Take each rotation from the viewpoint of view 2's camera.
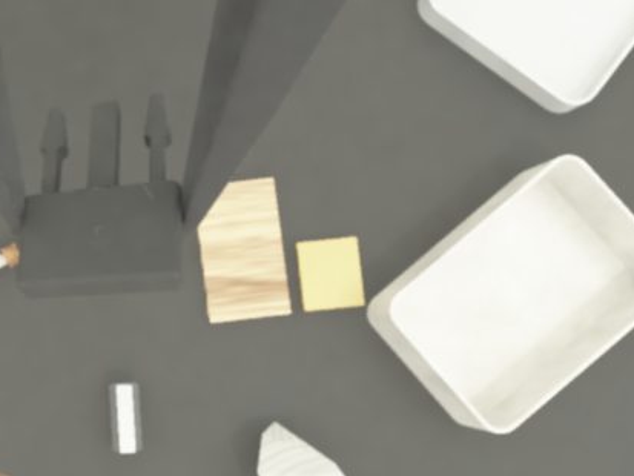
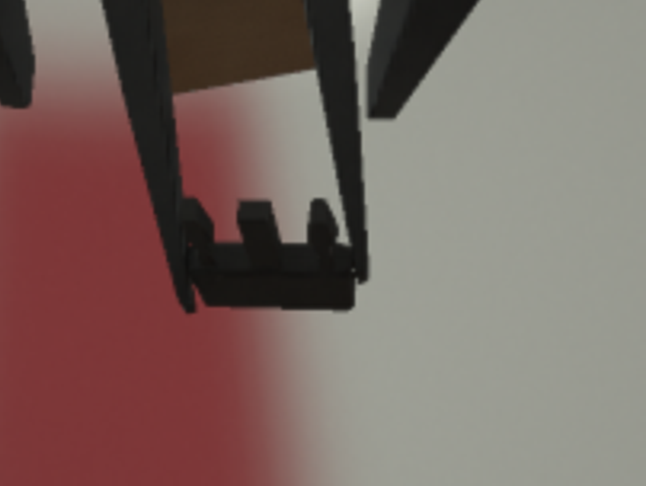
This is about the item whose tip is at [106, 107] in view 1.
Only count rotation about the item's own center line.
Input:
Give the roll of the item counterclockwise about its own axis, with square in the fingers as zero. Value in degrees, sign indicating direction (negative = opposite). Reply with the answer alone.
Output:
-12.3

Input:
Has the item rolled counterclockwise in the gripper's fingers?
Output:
No
